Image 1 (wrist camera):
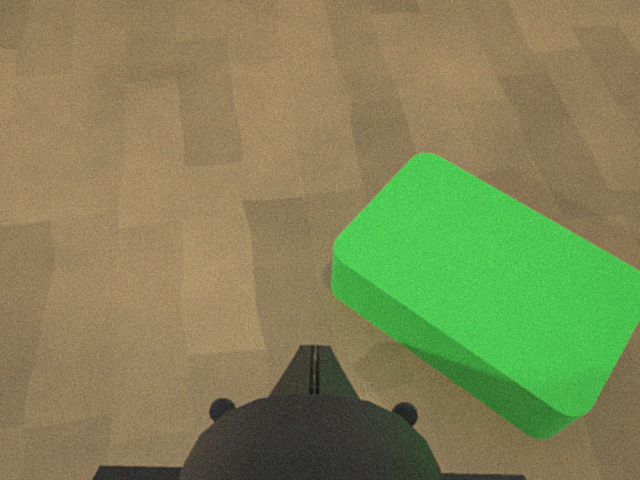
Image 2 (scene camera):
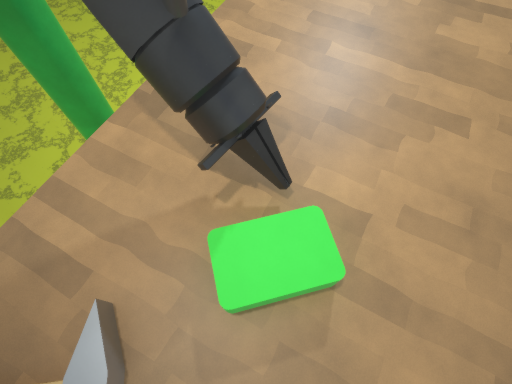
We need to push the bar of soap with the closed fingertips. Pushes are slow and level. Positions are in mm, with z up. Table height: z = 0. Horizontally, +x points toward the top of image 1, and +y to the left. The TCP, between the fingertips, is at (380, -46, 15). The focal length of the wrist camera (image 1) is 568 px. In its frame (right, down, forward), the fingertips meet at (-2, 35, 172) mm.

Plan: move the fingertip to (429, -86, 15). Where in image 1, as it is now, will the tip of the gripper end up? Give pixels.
(427, 223)

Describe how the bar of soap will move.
It slides, and turns clockwise by about 35° (seen from above).

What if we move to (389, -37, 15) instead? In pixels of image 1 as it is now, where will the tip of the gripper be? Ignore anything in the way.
(283, 329)

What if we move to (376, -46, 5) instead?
(314, 379)

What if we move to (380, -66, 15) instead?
(380, 357)
